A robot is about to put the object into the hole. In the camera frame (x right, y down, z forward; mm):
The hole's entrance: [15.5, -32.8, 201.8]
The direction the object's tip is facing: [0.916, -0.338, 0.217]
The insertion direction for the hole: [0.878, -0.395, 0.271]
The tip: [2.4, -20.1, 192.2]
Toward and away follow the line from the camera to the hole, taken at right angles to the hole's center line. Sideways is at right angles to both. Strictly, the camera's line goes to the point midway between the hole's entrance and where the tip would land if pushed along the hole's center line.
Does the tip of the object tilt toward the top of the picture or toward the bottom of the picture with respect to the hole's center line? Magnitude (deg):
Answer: down, 4°
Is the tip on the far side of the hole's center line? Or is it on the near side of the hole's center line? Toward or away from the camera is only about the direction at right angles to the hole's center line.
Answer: near side
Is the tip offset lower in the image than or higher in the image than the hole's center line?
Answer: lower
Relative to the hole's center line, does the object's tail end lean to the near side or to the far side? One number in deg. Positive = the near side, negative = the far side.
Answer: -4
